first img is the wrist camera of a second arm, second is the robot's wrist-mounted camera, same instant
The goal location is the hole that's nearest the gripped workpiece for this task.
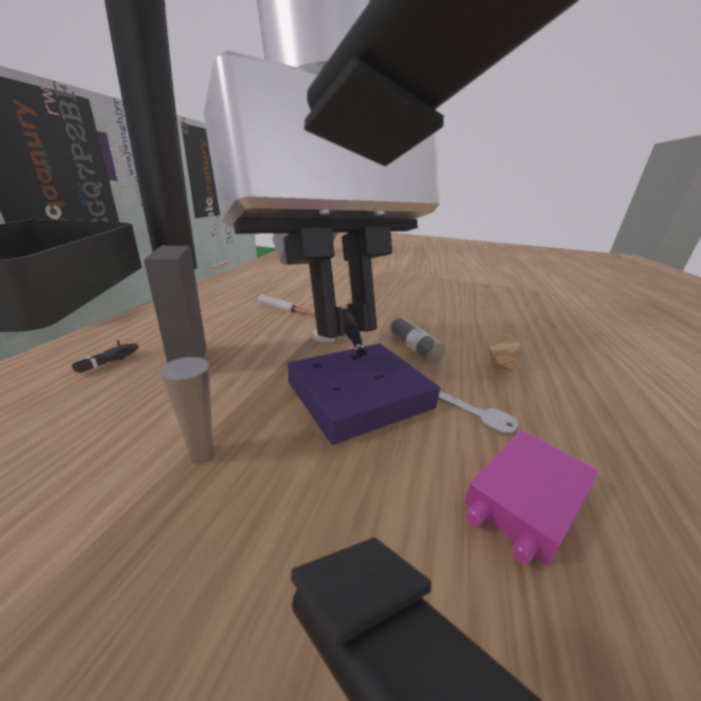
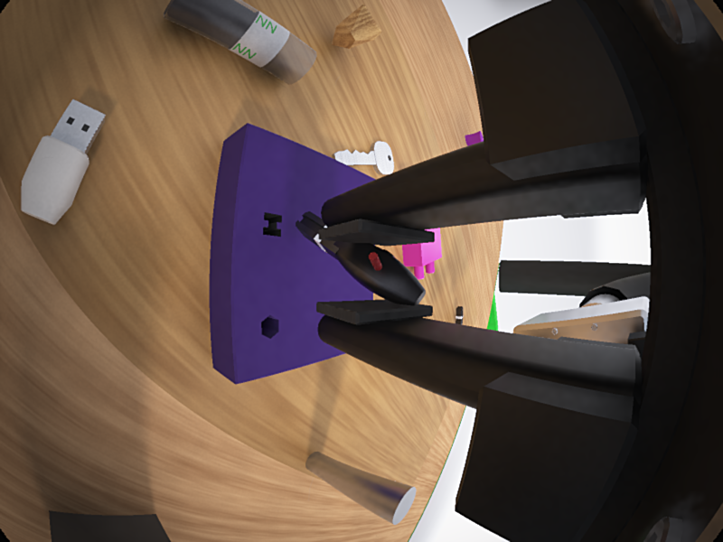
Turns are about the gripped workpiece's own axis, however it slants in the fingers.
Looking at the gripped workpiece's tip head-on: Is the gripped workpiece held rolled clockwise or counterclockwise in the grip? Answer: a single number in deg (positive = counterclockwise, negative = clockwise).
26.4

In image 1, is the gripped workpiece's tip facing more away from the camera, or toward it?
away

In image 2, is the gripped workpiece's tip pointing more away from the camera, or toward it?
away
